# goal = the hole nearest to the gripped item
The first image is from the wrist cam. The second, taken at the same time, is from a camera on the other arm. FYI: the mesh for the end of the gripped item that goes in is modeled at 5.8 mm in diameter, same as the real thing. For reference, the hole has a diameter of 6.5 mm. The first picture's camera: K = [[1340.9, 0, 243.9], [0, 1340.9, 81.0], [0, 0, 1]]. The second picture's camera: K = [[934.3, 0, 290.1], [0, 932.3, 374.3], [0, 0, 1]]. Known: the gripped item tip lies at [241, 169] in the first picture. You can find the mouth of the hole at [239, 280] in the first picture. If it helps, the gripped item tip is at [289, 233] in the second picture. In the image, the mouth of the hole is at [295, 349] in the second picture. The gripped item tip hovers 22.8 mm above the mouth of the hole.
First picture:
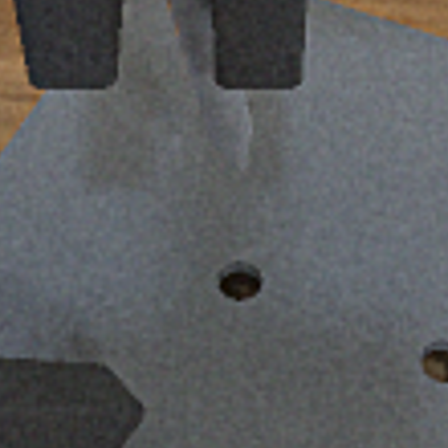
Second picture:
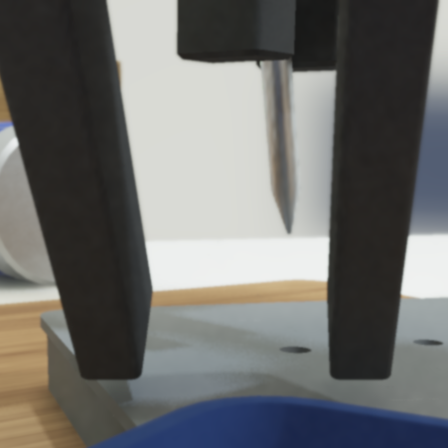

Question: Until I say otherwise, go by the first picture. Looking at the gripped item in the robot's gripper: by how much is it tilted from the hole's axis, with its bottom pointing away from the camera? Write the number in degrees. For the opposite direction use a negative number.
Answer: 0
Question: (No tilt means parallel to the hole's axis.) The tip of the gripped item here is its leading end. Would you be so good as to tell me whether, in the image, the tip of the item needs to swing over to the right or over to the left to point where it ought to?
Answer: It needs to swing 9° over to the left.
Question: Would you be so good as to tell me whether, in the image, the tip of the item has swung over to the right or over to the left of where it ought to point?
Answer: It has swung 9° over to the right.
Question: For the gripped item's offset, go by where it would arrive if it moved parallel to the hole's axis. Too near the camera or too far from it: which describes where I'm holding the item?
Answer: Too far from it.
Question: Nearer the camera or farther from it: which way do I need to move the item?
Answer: Nearer the camera.
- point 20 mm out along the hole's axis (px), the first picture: [239, 200]
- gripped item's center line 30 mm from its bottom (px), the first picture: [197, 17]
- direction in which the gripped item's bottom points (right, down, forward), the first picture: [0.16, 0.63, 0.76]
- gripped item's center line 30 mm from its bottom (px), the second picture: [277, 74]
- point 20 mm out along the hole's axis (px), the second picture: [299, 249]
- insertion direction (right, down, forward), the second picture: [-0.03, 0.97, 0.23]
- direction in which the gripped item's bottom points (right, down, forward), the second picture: [0.08, 0.93, 0.35]
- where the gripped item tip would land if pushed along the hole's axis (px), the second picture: [285, 347]
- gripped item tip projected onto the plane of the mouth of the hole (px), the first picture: [241, 262]
